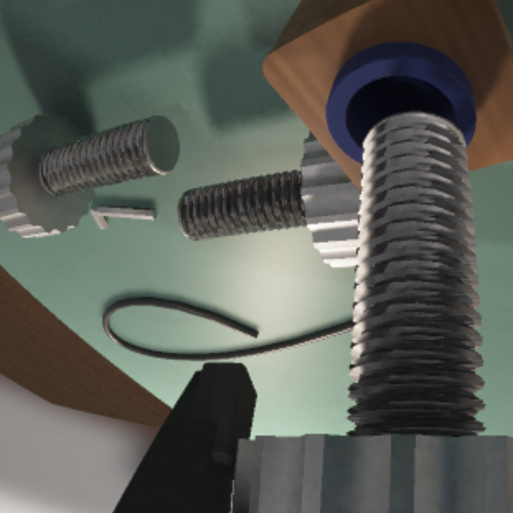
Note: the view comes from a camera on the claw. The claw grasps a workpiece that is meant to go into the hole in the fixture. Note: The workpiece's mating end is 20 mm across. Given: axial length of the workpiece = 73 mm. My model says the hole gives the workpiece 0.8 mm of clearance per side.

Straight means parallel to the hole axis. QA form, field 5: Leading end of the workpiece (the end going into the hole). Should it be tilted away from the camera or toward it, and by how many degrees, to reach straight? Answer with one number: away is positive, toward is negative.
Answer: 6°

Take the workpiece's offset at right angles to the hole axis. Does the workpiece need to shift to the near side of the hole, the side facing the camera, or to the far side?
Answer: near

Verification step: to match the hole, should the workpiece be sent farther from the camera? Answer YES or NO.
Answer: NO

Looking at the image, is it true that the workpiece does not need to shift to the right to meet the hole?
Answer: Yes

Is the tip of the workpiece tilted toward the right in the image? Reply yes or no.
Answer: no
